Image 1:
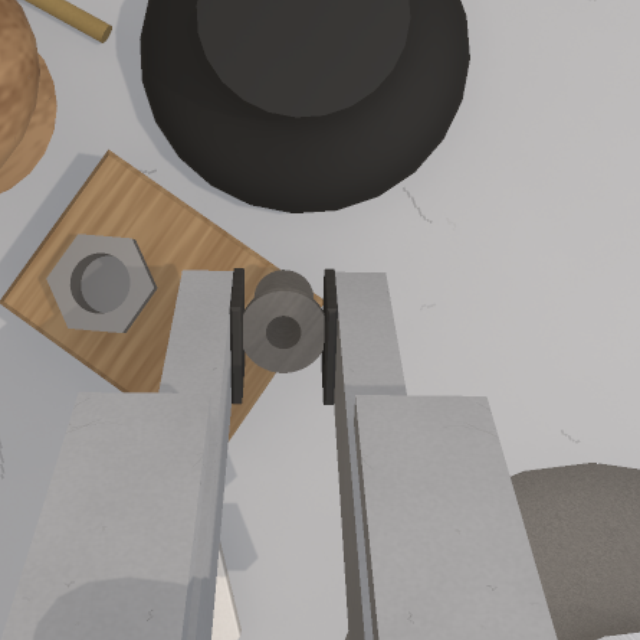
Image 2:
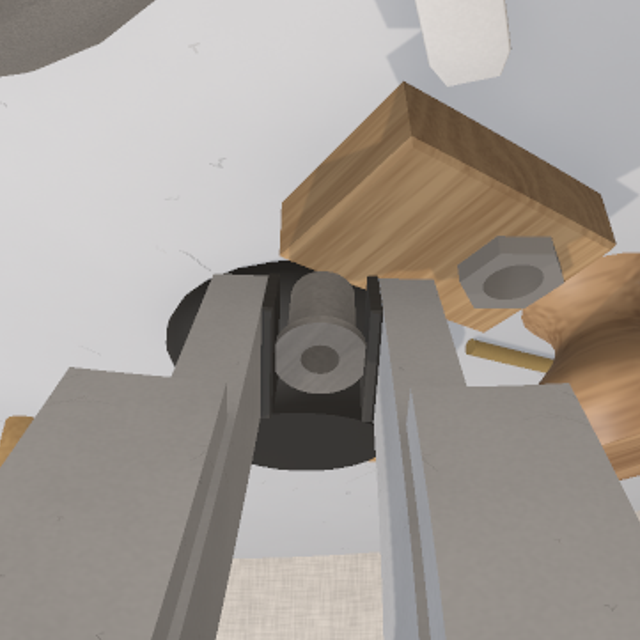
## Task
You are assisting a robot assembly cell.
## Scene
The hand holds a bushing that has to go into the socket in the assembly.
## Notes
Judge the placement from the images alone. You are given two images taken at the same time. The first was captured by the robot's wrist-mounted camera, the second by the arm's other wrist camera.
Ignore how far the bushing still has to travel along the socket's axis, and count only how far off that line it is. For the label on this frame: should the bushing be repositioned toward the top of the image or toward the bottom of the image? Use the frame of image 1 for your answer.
Top

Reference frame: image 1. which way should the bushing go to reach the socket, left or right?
left

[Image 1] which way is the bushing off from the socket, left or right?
right

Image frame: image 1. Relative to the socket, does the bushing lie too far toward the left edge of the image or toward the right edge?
It lies too far toward the right edge.

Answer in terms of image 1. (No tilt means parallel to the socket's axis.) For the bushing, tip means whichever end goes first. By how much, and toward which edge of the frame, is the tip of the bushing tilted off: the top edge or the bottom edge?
21° toward the top edge

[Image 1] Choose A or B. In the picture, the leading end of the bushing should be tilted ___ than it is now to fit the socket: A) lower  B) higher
A

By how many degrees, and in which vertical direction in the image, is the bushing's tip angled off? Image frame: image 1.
21° up
